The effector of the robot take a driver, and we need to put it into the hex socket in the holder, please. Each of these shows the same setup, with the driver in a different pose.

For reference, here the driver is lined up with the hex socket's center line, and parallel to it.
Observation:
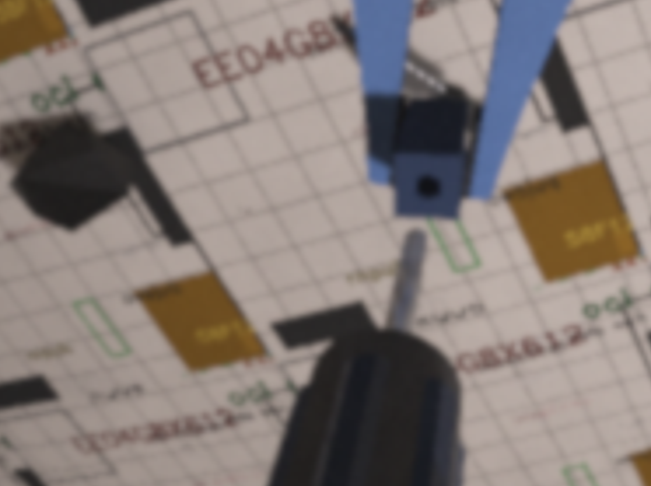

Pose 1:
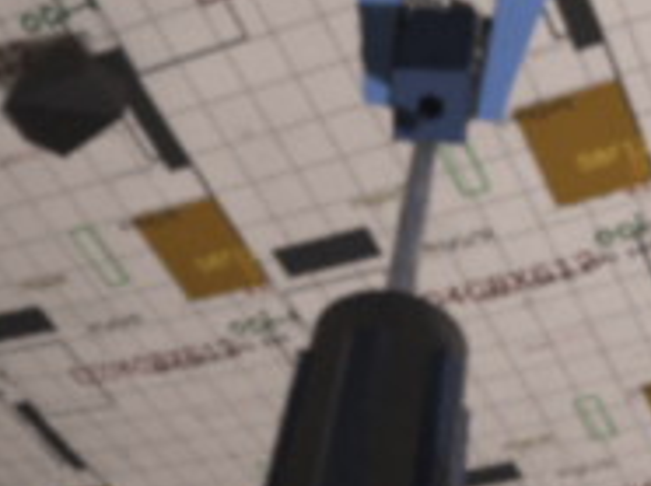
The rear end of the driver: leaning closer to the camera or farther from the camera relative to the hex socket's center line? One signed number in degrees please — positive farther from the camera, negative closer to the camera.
8
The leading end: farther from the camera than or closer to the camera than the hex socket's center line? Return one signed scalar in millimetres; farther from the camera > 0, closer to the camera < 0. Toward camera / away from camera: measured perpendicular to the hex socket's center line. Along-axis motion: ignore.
4.0
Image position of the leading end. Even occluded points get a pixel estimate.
[425, 147]
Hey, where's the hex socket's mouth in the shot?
[428, 107]

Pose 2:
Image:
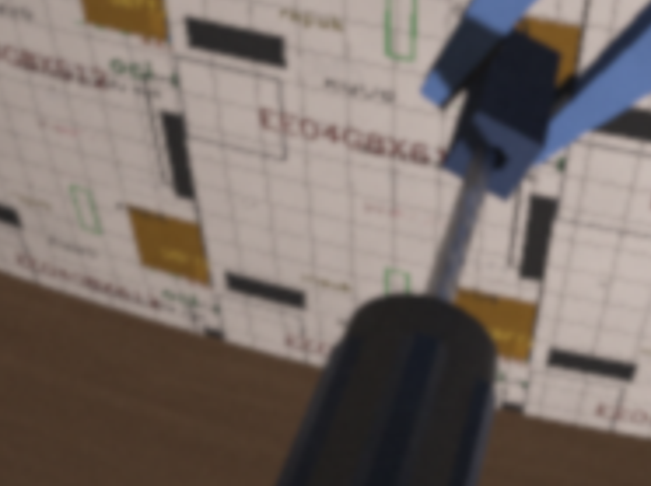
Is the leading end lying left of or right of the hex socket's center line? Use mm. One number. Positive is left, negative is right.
1.2
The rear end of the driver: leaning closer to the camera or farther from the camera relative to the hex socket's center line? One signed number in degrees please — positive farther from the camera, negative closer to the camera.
0
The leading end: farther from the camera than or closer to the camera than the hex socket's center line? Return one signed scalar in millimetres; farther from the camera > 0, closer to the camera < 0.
-0.4
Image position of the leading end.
[484, 154]
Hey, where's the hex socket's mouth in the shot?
[492, 158]
